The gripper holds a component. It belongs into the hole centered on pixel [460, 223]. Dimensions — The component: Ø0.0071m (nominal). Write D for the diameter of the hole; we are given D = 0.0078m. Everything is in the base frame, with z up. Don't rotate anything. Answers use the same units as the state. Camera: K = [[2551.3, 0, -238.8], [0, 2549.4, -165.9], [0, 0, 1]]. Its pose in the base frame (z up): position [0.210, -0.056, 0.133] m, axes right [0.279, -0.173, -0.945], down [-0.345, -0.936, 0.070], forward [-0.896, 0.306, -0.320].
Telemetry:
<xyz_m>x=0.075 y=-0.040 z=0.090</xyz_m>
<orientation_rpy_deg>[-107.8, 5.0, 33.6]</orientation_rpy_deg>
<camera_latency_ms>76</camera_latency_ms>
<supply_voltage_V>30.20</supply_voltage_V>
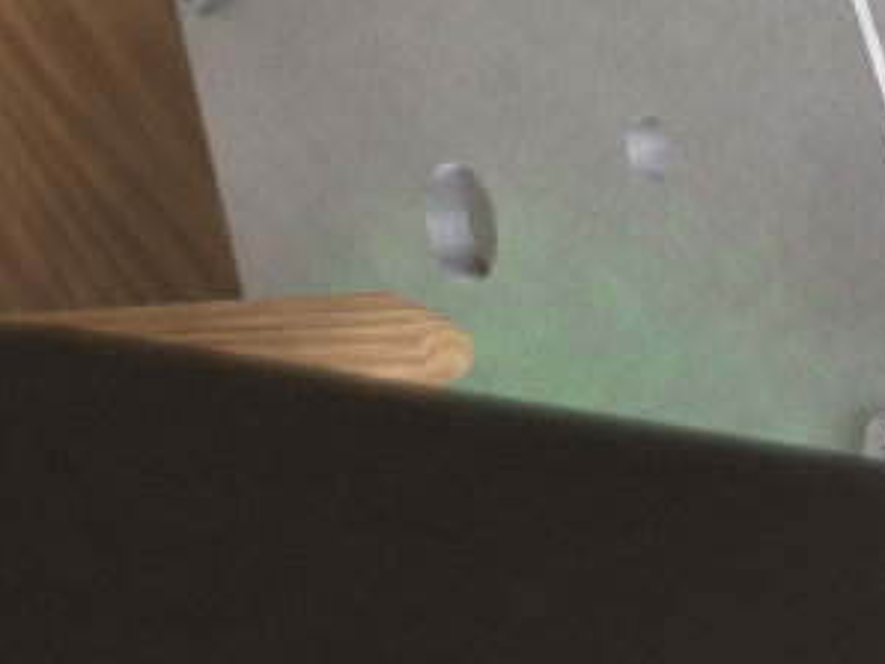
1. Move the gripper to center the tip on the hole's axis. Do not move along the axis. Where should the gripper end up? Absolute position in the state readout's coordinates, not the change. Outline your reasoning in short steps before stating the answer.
Now at x=0.075 y=-0.040 z=0.090
Move by x=-0.012 y=0.009 z=0.000
x: 0.075 - 0.012 = 0.063
y: -0.040 + 0.009 = -0.031
z: 0.090 + 0.000 = 0.090
Answer: x=0.063 y=-0.031 z=0.090
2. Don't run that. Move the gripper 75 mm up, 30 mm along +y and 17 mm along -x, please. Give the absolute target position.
x=0.058 y=-0.010 z=0.165
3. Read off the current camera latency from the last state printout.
76 ms
